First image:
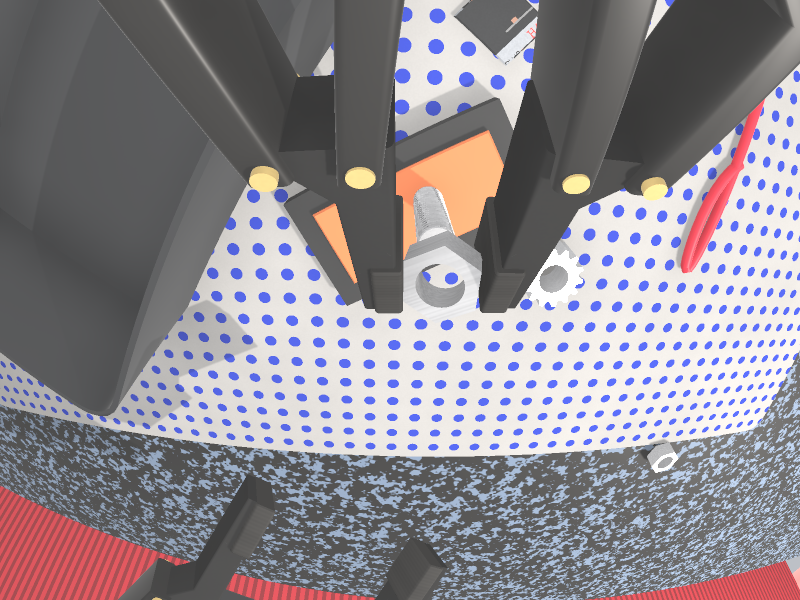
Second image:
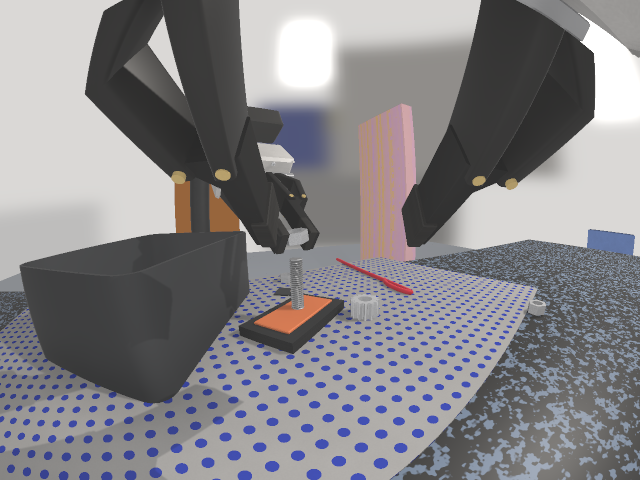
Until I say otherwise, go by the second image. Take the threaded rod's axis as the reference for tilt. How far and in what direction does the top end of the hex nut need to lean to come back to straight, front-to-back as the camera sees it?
7° away from the camera
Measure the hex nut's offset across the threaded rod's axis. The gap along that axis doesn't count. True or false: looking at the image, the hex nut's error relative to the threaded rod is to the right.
True
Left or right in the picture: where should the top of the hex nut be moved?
Right
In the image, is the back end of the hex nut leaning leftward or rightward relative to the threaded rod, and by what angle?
Leftward, 8°
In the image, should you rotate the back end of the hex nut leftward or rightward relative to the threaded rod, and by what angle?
Rightward, 8°
